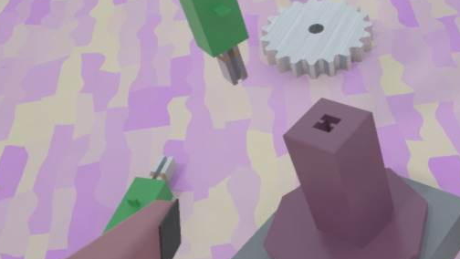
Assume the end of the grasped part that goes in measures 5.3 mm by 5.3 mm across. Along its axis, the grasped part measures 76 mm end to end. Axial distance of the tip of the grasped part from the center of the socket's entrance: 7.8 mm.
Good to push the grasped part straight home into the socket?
Not yet. Swing the grasped part's tail end 2 deg left and 2 deg away from the camera, pivoting on its tip. Turn it 14 deg counterclockwise, as seen from its tail end. Move the grasped part 20.2 mm right and 24.3 mm toward the camera. Then guide it straight in.
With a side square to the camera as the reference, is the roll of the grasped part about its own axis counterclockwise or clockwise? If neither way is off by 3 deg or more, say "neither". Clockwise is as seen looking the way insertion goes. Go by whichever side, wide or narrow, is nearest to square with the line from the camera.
counterclockwise
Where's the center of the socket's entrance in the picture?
(327, 123)
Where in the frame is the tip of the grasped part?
(236, 79)
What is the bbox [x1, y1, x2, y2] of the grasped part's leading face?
[227, 72, 246, 85]
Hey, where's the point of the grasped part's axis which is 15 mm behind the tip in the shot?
(221, 36)
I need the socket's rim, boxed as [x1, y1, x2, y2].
[313, 114, 340, 132]
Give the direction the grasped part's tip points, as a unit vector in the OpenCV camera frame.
[0.15, 0.70, 0.70]
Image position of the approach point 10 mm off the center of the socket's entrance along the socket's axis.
(318, 94)
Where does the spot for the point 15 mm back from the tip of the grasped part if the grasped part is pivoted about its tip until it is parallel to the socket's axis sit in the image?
(219, 36)
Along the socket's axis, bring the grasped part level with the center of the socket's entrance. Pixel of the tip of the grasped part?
(245, 99)
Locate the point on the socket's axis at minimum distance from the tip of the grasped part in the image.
(320, 101)
